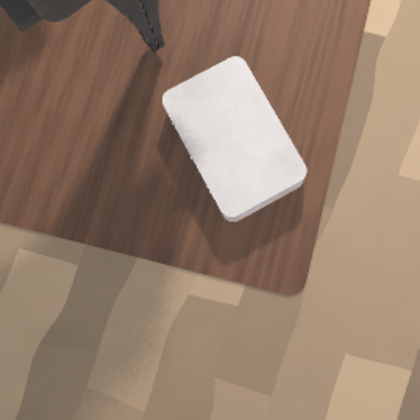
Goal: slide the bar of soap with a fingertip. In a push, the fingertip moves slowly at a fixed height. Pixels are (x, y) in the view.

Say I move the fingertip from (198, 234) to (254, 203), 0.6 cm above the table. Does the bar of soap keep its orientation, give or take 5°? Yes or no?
No
